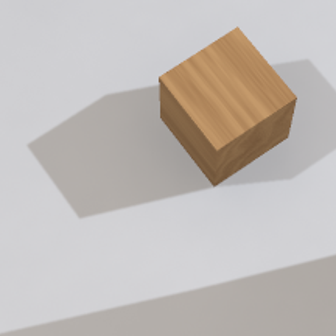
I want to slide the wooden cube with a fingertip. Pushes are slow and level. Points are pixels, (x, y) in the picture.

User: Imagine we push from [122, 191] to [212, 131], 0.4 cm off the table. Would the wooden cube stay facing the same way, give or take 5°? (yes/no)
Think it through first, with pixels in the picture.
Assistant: In the picture, it goes mostly right.
The center of mass is at [225, 108]. Projected to the push's height, it's at [224, 124].
The push's line passes through the center of mass.
Pushing right, through the center of mass, slides it with almost no turn.
Answer: yes
